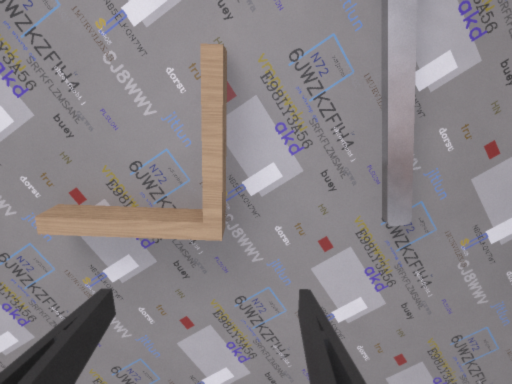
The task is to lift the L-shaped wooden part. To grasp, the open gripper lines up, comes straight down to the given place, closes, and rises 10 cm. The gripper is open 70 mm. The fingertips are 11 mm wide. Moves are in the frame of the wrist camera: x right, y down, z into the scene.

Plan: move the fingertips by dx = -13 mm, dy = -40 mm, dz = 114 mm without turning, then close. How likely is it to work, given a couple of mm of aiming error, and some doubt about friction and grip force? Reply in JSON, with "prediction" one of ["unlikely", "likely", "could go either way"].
{"prediction": "could go either way"}
